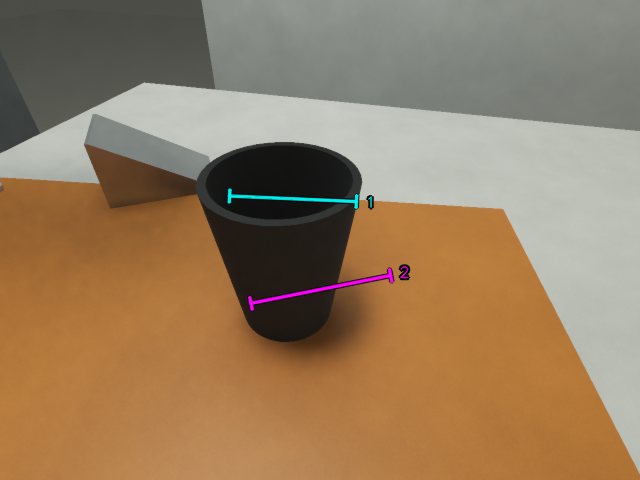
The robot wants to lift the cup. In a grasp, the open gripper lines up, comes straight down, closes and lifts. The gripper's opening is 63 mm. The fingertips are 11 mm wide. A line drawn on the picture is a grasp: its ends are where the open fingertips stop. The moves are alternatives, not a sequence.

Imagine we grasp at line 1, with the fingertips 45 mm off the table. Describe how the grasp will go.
A finger catches its edge, and pushes it aside.

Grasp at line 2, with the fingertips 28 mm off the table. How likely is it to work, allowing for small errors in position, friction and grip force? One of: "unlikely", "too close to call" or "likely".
unlikely
